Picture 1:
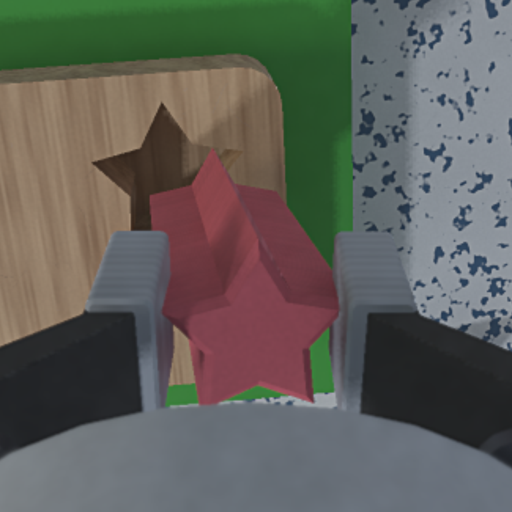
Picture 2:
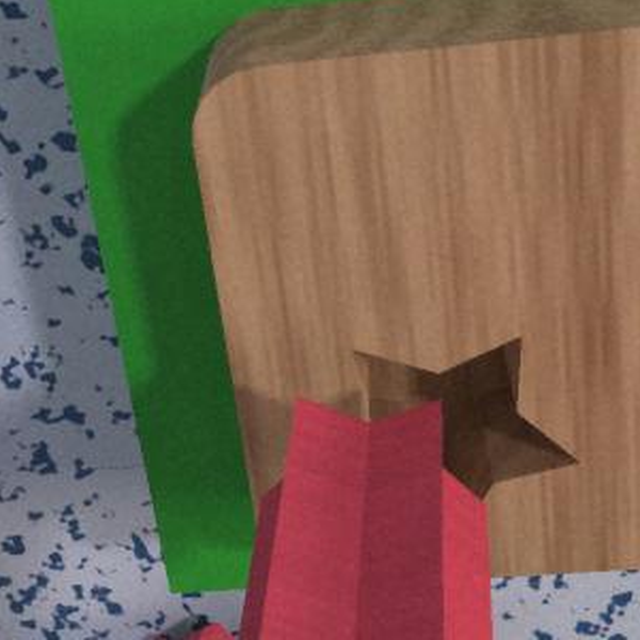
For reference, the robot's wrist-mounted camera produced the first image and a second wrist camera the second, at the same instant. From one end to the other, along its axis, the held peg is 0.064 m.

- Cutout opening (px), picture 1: (169,180)
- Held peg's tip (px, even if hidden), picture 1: (213,211)
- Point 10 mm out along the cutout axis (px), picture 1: (168,194)
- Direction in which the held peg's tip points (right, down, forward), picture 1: [-0.14, -0.34, 0.93]
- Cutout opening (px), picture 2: (444,437)
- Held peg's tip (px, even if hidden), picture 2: (372,466)
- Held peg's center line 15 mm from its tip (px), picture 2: (365,566)
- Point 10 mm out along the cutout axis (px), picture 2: (451,491)
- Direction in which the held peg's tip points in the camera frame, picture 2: [0.13, -0.46, 0.88]
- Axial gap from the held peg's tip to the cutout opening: 10 mm
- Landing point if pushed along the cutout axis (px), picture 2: (369,413)
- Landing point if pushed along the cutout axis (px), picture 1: (212,196)
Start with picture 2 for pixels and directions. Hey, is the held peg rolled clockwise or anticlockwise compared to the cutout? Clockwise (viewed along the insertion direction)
Clockwise
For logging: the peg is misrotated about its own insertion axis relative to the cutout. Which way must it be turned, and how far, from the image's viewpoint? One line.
counterclockwise 4 degrees
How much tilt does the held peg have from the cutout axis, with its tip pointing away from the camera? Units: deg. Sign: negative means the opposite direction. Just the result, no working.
-3
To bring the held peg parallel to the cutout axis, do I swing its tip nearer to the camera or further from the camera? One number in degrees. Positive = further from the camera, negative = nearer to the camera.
3
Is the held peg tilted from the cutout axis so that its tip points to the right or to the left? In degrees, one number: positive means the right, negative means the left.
4
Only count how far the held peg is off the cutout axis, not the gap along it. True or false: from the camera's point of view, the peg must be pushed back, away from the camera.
True
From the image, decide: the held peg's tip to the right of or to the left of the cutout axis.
Left
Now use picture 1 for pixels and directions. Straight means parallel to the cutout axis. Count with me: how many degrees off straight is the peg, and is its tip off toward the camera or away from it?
3 degrees, away from the camera.
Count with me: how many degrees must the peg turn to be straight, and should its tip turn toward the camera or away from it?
3 degrees, toward the camera.
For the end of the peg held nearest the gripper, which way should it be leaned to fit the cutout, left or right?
left
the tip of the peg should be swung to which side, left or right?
right
